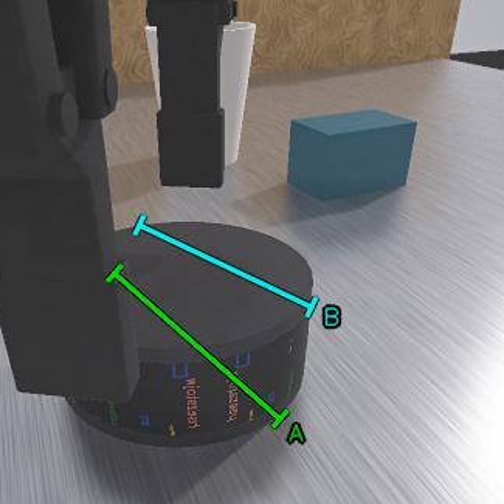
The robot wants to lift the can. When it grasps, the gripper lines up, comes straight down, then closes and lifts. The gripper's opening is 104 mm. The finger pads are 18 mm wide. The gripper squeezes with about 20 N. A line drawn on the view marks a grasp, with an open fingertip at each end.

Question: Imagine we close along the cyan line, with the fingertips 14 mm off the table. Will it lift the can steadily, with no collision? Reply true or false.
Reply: false
